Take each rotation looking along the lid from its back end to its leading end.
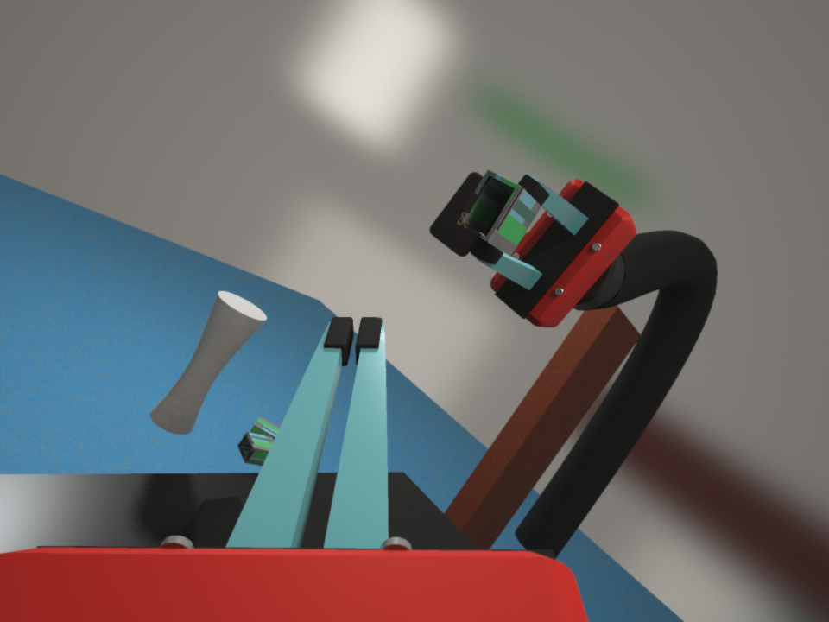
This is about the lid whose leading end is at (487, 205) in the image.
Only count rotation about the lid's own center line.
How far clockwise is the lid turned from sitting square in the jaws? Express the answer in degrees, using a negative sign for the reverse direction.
8
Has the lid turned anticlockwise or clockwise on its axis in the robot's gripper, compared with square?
clockwise
